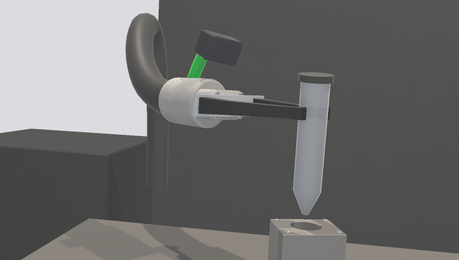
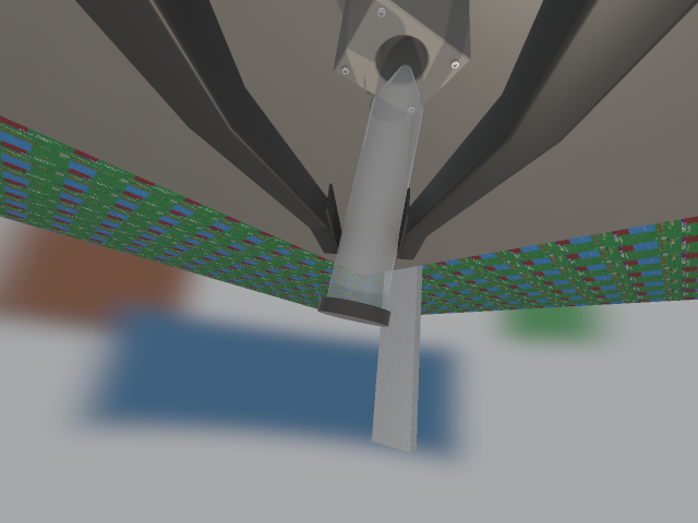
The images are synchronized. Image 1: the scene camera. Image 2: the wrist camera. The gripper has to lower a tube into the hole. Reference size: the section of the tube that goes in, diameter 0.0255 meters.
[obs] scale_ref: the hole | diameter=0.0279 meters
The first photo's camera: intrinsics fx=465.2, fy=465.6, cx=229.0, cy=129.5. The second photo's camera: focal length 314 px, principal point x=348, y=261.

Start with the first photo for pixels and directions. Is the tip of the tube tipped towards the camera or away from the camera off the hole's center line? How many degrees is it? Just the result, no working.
away, 9 degrees
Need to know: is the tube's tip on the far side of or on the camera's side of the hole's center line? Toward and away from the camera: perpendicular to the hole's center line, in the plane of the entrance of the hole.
far side
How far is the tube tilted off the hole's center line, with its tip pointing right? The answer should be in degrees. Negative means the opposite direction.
-1
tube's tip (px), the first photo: x=305, y=213
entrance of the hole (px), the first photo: x=305, y=225
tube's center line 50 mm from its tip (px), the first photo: x=309, y=162
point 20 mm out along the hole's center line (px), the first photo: x=307, y=204
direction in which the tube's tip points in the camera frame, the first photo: [-0.03, 0.97, 0.24]
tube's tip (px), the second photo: x=405, y=70
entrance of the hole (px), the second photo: x=401, y=62
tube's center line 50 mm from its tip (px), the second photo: x=387, y=154
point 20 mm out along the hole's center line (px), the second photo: x=399, y=90
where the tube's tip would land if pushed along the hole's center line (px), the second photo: x=406, y=56
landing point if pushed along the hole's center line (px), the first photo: x=304, y=224
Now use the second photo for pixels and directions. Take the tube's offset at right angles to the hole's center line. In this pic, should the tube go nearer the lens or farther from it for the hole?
Farther
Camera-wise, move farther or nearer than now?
Farther
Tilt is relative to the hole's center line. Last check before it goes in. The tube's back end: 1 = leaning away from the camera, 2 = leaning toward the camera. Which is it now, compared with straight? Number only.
1
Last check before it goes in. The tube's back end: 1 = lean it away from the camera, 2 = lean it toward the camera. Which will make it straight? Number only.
2
